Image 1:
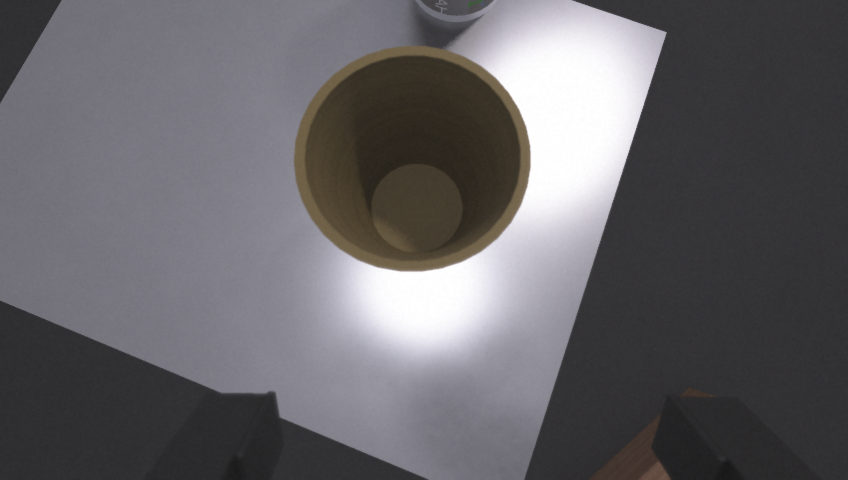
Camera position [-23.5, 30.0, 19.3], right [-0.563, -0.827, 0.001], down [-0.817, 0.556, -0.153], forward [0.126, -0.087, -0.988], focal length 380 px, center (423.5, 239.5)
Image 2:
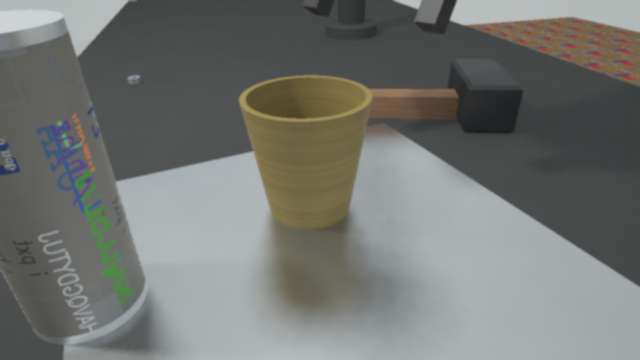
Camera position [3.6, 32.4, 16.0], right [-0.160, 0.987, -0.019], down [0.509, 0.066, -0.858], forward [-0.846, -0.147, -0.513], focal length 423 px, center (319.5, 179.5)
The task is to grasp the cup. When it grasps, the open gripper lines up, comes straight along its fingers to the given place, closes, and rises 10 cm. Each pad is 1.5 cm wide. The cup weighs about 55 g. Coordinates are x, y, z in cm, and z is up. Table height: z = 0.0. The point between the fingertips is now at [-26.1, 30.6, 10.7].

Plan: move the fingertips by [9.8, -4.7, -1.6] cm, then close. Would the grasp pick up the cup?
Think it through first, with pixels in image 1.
Open fingertips: [268, 21] and [538, 23]
Their height above the table: 9.1 cm
Way in: clear.
Between the pads: nothing. They close 1.2 cm short of it.
Answer: No
